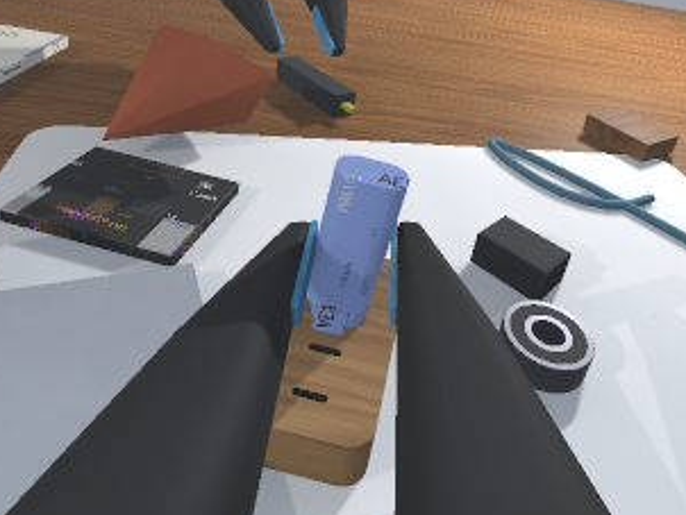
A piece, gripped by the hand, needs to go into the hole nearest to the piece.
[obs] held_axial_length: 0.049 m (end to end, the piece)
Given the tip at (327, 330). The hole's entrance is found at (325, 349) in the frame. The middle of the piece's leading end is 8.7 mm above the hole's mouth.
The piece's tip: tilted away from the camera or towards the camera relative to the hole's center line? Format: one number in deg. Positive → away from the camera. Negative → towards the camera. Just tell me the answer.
5
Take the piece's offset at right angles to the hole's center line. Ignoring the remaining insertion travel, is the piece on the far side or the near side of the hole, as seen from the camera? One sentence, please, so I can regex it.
It is on the near side.
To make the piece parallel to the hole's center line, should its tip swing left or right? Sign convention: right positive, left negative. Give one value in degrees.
4
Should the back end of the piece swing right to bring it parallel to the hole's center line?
No
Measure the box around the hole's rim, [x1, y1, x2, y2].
[308, 343, 341, 356]
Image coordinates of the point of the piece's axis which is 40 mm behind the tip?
(363, 206)
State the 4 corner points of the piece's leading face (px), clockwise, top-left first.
(313, 324), (343, 331), (342, 336), (312, 328)
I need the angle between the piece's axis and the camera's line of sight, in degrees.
40 degrees
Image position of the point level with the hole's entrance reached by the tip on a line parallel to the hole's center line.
(323, 355)
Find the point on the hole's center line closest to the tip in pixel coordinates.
(329, 324)
